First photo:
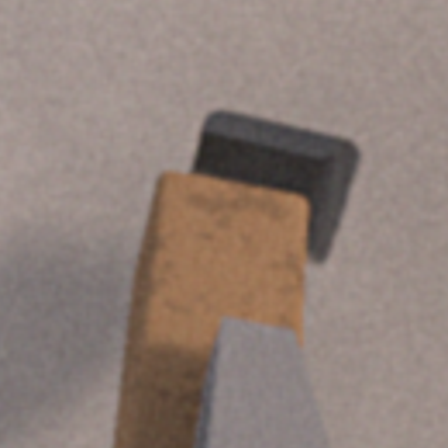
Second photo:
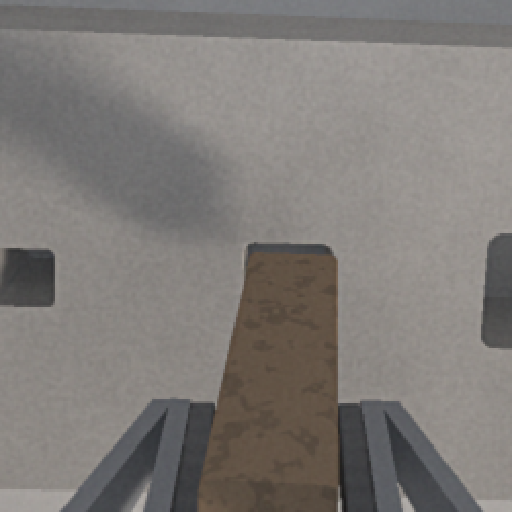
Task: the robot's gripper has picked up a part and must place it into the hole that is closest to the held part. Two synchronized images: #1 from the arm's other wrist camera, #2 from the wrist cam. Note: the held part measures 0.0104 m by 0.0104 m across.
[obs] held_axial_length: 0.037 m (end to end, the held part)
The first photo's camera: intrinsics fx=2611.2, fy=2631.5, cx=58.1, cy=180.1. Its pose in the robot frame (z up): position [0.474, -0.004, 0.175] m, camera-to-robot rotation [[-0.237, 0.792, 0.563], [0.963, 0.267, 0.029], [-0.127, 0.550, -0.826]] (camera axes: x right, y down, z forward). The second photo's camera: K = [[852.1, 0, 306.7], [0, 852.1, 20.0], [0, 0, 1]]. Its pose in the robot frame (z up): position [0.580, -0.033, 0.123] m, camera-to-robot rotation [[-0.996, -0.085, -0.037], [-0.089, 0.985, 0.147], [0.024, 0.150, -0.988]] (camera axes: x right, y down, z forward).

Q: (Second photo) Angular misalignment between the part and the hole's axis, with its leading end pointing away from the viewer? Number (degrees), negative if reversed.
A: -2
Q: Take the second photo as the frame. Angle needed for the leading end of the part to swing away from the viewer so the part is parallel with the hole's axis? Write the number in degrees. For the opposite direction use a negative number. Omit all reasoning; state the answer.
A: 2
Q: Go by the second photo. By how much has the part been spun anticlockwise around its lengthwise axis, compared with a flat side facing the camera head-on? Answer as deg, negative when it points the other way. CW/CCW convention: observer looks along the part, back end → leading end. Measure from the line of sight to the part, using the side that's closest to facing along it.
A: 4
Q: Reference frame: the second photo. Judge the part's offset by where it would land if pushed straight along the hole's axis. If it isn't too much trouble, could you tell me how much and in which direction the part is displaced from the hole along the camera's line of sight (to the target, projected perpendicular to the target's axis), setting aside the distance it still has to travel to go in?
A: 3 mm toward the camera
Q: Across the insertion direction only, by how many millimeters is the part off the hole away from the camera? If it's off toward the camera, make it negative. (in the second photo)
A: -3 mm
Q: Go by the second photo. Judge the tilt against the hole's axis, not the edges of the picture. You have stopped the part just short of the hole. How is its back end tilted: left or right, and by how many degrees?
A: Left, 3°
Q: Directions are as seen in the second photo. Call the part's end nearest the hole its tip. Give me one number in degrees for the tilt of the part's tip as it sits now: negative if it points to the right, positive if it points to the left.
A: -3°
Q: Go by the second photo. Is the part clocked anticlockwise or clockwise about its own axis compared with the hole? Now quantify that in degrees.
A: Anticlockwise, 1°
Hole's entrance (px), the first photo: (266,190)
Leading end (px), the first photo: (219,242)
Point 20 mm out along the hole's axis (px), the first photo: (247,362)
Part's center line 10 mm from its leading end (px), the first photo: (211,337)
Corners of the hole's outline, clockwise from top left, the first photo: (207,107), (363,144), (323,271), (172,235)
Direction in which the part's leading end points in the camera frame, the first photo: [0.10, -0.60, 0.79]
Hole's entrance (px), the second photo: (286,285)
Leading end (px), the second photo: (292,294)
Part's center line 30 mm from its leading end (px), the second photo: (274,475)
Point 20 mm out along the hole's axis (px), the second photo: (286,372)
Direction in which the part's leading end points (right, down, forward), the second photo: [0.03, -0.18, 0.98]
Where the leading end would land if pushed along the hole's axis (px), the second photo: (292,263)
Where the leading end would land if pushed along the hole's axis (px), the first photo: (228,174)
